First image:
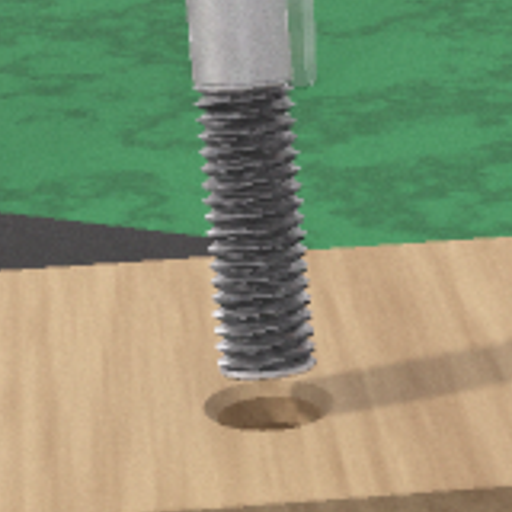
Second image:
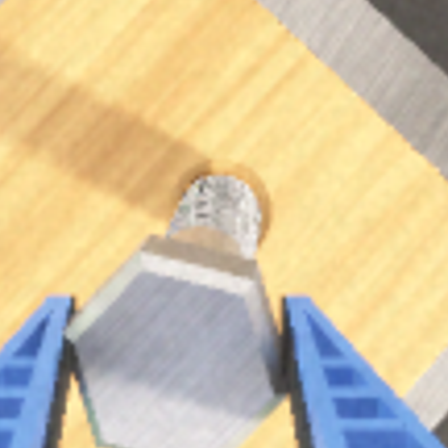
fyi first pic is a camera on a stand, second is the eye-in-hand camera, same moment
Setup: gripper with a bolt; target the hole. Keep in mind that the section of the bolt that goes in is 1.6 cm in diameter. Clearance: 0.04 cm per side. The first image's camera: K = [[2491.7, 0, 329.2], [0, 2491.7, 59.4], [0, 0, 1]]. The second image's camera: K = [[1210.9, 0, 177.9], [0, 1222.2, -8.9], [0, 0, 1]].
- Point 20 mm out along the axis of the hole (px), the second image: (223, 218)
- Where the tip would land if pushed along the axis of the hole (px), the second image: (219, 211)

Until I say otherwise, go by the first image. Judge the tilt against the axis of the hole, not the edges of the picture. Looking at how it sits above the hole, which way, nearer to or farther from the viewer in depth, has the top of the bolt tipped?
Away from the viewer
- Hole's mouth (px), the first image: (269, 404)
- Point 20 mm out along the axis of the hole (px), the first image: (263, 285)
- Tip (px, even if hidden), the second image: (220, 213)
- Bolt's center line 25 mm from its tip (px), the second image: (211, 244)
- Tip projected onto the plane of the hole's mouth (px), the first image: (269, 404)
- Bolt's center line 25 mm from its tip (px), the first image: (254, 213)

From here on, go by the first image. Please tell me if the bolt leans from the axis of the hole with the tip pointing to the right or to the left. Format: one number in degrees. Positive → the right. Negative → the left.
+2.3

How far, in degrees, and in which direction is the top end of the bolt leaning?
2.3° to the left

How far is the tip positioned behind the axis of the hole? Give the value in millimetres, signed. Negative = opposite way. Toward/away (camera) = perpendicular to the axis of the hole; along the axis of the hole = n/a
+0.1
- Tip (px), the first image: (267, 370)
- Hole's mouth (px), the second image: (220, 211)

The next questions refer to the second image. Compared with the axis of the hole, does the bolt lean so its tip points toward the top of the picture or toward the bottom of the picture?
Up

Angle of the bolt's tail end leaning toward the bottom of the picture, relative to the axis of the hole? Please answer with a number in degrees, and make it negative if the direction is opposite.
+8.5
